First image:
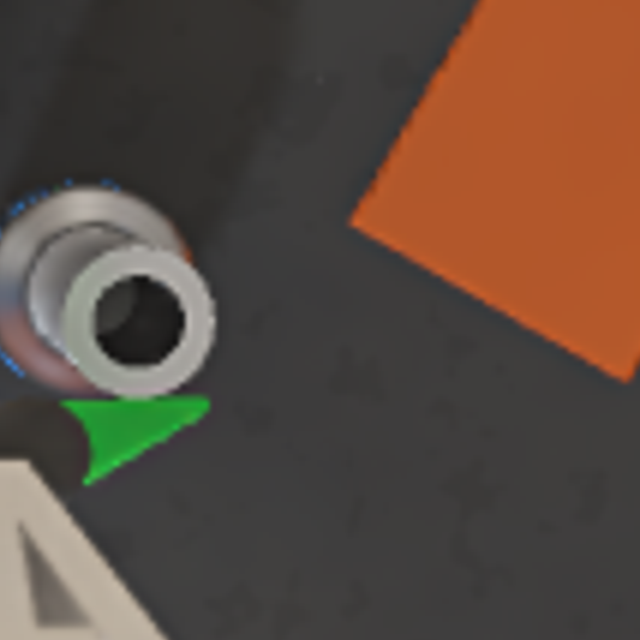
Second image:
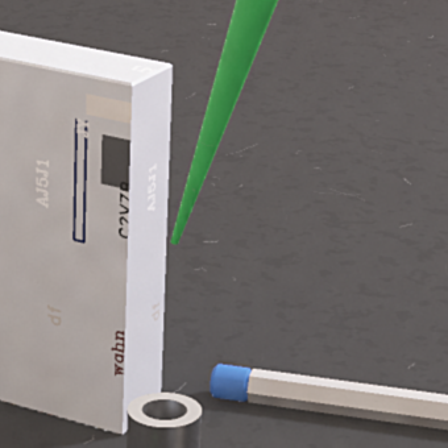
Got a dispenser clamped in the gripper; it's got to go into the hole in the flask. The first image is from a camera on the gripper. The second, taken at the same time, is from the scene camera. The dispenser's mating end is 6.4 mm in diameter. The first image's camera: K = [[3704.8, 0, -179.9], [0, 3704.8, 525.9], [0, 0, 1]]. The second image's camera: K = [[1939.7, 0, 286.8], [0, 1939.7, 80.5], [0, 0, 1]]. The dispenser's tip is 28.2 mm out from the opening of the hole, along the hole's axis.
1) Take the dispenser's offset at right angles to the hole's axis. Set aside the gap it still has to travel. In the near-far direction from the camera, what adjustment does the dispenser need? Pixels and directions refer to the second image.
Move it nearer the camera.

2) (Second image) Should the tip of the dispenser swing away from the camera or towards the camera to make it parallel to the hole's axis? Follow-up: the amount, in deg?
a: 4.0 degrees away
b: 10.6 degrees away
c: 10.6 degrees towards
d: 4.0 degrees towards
c

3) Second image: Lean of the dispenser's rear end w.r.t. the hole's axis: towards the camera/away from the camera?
towards

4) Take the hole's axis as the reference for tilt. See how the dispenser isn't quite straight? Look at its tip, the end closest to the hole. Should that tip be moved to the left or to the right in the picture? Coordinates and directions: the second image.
Right

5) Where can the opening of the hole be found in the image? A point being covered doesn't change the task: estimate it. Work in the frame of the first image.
[138, 322]

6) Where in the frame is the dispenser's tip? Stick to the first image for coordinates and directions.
[200, 405]

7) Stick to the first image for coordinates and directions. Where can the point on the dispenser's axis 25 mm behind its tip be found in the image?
[126, 427]

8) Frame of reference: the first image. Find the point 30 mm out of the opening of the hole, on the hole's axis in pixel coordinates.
[172, 344]

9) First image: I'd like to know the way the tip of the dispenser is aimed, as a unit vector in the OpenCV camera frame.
[0.30, -0.09, 0.95]

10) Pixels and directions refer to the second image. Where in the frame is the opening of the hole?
[164, 409]

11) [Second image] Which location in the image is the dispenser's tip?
[174, 242]

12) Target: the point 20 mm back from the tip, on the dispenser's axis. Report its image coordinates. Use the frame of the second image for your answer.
[208, 142]

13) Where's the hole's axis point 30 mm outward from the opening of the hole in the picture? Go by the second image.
[170, 244]

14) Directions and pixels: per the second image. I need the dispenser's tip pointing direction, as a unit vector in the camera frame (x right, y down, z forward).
[-0.30, 0.85, 0.44]

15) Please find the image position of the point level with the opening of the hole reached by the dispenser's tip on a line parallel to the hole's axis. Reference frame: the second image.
[168, 395]

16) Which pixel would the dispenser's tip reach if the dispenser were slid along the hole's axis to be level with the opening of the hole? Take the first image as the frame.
[166, 379]

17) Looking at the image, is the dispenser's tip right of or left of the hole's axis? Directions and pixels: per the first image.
right

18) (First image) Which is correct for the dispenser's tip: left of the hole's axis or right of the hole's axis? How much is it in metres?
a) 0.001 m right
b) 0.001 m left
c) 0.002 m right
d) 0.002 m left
c
